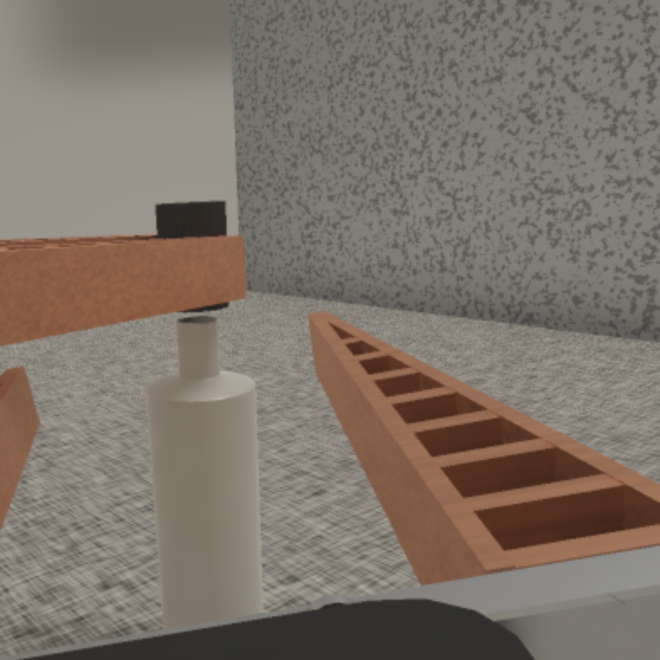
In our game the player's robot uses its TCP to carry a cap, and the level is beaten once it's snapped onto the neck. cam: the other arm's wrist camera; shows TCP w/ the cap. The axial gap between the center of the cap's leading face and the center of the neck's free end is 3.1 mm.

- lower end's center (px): (195, 306)
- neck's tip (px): (196, 319)
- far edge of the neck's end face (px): (196, 316)
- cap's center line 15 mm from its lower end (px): (192, 245)
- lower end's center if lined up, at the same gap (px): (196, 307)
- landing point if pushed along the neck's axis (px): (196, 319)
